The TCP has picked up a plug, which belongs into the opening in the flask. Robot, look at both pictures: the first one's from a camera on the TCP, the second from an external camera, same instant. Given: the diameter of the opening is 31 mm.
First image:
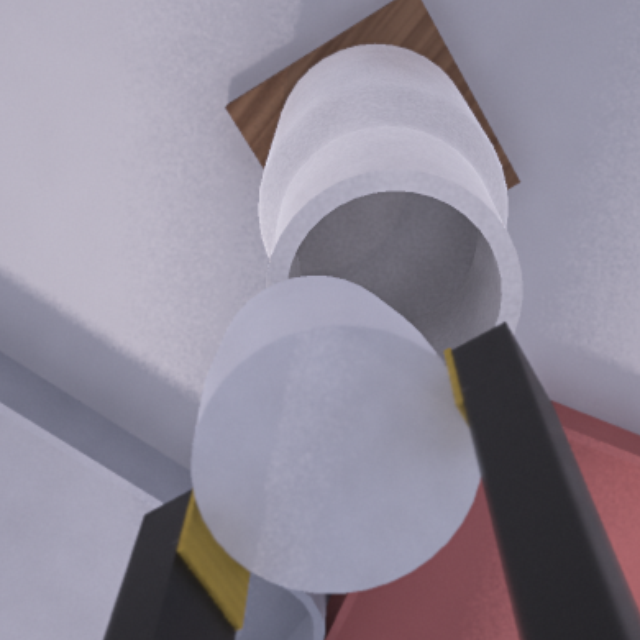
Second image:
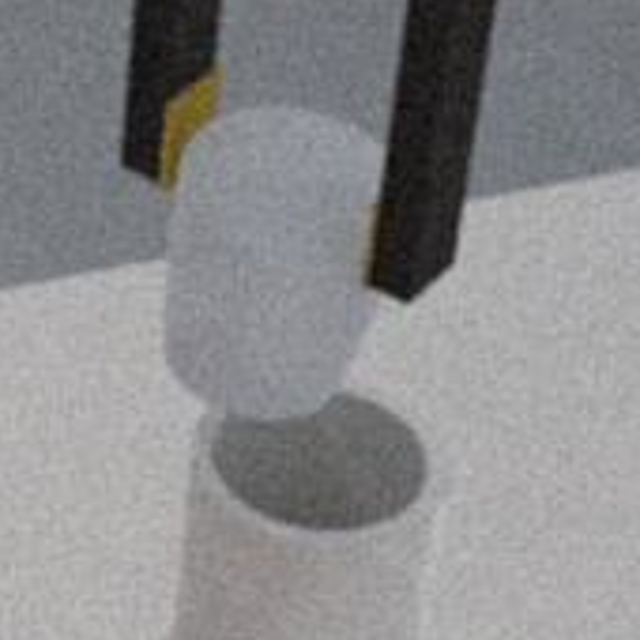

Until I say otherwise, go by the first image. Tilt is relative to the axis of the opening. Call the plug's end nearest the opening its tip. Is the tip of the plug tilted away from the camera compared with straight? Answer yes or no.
yes

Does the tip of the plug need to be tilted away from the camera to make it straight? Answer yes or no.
no

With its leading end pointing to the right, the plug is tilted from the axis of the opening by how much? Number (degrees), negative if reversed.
-6

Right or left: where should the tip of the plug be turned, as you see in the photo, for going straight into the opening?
right

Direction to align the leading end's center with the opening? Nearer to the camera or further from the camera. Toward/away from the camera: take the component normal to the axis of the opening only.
nearer

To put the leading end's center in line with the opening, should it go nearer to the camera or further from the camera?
nearer

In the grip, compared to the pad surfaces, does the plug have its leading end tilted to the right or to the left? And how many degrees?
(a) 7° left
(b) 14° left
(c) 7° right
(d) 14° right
a
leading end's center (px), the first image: (313, 368)
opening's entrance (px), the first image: (393, 297)
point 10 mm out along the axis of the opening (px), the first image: (396, 320)
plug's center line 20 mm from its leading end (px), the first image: (328, 424)
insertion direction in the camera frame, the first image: [0.00, -0.38, 0.92]
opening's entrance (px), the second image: (319, 457)
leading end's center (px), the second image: (254, 353)
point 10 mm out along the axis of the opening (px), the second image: (327, 403)
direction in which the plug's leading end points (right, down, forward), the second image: [-0.18, 0.69, 0.71]
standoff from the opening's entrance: 12.0 mm
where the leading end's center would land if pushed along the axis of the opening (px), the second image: (246, 418)
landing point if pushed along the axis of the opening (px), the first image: (316, 337)

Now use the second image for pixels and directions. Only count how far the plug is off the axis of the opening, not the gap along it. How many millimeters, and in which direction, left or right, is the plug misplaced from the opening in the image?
11.0 mm, left

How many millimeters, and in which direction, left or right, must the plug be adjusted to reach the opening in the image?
11.0 mm, right

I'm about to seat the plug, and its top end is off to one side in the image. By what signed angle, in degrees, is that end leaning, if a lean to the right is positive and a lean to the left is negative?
6°

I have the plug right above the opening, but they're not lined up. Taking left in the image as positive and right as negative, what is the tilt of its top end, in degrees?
-6°
